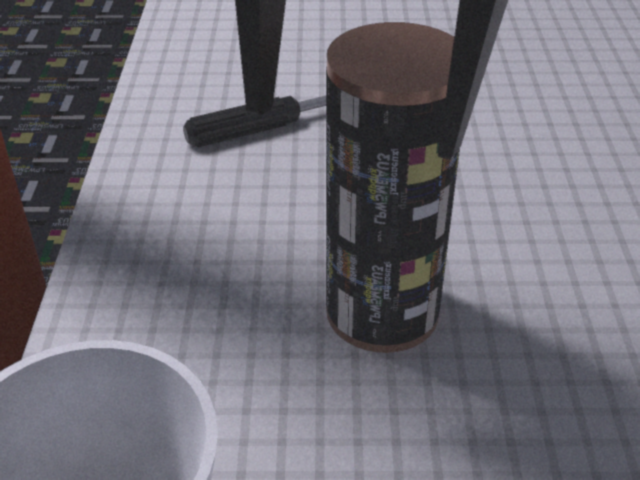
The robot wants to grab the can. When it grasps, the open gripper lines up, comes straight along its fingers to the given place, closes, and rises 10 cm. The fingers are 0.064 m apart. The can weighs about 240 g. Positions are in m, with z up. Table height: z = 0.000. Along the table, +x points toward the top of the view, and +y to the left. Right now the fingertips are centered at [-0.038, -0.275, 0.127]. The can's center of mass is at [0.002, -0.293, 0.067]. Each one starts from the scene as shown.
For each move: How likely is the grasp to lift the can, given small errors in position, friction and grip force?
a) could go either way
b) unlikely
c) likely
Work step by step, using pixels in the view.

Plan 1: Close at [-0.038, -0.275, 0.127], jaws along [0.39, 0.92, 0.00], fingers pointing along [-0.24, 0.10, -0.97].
Open fingertips: [265, 112] and [441, 152]
Their height above the table: 0.127 m
Way in: clear.
Between the pads: nothing. They close 0.009 m to the side of it.
Answer: b

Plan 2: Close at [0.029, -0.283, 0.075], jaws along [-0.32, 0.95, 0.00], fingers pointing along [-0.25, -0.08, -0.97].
Open fingertips: [292, 158] and [430, 131]
Their height above the table: 0.075 m
Way in: clear.
The fingers overlap it by 0.011 m from their tips.
They meet a corner or a slope.
That's too steep for friction to hold.
Answer: b

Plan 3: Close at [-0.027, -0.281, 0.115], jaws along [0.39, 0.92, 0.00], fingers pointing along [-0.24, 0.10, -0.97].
Open fingertips: [284, 124] and [451, 163]
Their height above the table: 0.115 m
Way in: clear.
The fingers overlap it by 0.022 m from their tips.
They meet a corner or a slope.
That's too steep for friction to hold.
Answer: b
